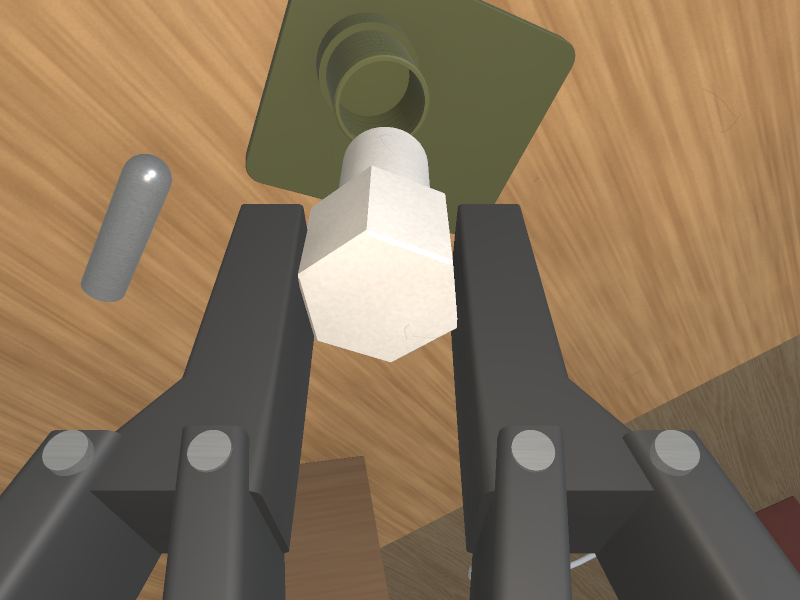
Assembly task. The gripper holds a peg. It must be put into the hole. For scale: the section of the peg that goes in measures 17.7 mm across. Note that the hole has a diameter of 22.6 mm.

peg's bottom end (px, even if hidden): [385, 163]
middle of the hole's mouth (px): [382, 105]
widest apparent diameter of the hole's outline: 88 px
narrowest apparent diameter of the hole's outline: 82 px
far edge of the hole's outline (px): [397, 142]
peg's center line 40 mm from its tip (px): [380, 281]
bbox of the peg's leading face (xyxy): [351, 131, 419, 193]
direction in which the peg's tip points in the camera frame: [0.00, -0.64, 0.76]
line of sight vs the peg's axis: 27 deg
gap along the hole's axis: 35.5 mm
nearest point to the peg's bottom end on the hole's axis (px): [410, 170]
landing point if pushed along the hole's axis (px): [361, 99]

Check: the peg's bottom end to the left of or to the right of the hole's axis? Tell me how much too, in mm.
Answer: left, 4.4 mm

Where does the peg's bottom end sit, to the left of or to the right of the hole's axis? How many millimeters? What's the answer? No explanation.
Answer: left, 4.4 mm

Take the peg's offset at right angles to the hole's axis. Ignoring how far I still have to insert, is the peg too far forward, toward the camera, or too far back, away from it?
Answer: It's too far forward.

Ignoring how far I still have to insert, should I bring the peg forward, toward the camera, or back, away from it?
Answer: I should bring it back.

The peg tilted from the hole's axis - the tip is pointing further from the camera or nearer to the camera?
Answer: further

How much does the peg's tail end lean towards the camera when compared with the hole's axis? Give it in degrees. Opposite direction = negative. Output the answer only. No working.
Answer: 4

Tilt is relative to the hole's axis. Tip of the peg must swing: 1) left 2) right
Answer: 1
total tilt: 11 deg
